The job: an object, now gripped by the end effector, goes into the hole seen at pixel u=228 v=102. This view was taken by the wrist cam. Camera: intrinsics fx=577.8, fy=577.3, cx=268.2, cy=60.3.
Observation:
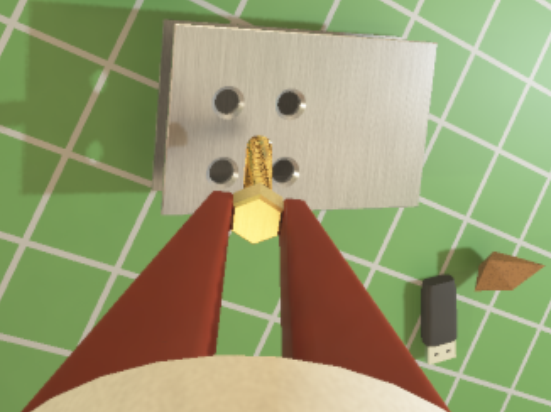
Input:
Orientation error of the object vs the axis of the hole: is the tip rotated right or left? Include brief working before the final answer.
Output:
Tip at (259, 146)
30 mm back along its center line: (257, 198)
If it were straight, that would be at (293, 176)
The difference has a component of 33.9 px left
At about 3.68 px/mm, that's 33.9 / 3.68 = 9.2 mm
Its back end leans asin(9.2 / 30) = 18° that way, so its tip points right
=> right
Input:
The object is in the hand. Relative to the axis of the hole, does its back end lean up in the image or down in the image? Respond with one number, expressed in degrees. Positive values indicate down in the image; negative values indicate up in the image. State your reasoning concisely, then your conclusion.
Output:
Tip at (259, 146)
30 mm back along its center line: (257, 198)
If it were straight, that would be at (293, 176)
The difference has a component of 20.8 px down in the image
At about 3.72 px/mm, that's 20.8 / 3.72 = 5.6 mm
Its back end leans asin(5.6 / 30) = 11° that way, so its tip points up in the image
=> 11
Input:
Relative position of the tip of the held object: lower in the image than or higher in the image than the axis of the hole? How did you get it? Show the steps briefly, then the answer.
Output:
Tip at (259, 146), hole at (228, 102)
Gap along the axis ≈ 13.5 mm
Pushed straight in, it lands at (247, 135)
Its miss has a component of 34.3 px down in the image
Scale that way ≈ 2.99 px/mm
Offset = 34.3 / 2.99 = 11.5 mm
=> lower
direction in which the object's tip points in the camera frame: [0.00, -0.31, 0.95]
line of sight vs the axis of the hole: 18°
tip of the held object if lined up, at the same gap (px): (239, 111)
